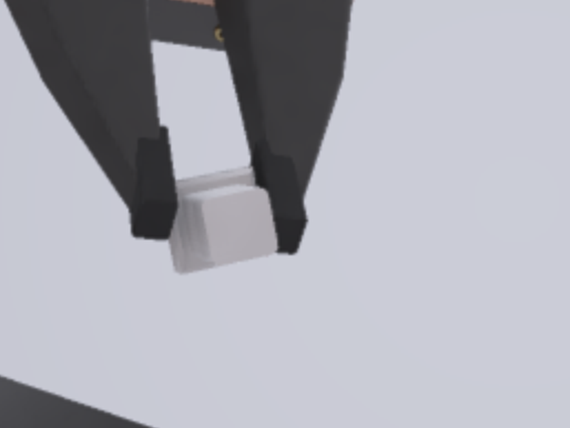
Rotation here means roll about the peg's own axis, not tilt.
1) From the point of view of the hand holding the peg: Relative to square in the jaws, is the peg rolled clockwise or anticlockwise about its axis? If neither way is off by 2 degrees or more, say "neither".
Clockwise

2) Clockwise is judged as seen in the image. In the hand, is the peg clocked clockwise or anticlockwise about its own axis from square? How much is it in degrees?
18 degrees anticlockwise

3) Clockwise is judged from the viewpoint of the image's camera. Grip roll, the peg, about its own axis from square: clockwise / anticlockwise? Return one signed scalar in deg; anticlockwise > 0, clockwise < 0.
18

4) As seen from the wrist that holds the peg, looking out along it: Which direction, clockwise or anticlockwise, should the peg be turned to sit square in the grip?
Anticlockwise
